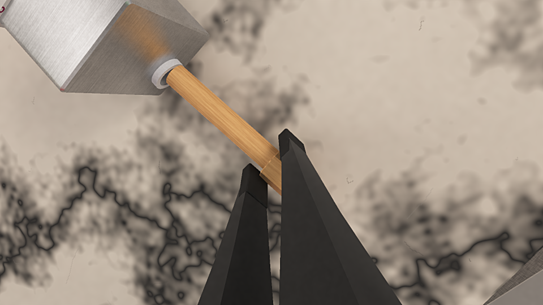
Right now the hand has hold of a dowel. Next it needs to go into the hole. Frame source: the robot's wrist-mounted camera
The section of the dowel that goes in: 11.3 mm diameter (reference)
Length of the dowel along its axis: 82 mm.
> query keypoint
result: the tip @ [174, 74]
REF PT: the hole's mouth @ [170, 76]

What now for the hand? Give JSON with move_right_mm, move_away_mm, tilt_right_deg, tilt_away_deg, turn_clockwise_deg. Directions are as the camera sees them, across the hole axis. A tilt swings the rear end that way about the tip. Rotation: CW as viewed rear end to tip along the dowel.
{"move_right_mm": -2.3, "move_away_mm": -0.1, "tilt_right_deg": -6, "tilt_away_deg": 2, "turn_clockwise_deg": 0}
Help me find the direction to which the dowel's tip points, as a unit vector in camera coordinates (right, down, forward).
[-0.74, -0.66, 0.10]
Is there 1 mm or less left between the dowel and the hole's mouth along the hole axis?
Yes
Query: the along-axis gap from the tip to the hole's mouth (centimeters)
0.07
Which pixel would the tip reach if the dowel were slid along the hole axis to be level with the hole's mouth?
[173, 73]
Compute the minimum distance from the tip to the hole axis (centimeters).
0.23
